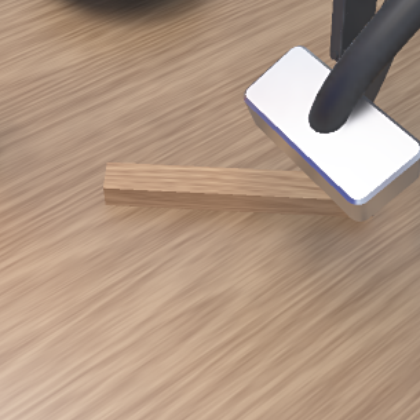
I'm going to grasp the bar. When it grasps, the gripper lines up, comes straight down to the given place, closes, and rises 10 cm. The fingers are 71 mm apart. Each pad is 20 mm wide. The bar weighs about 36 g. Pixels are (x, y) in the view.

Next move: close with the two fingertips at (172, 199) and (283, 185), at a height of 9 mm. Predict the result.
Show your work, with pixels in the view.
Way in: a finger hits the bar at (283, 170).
Answer: A finger hits the bar on the way in.
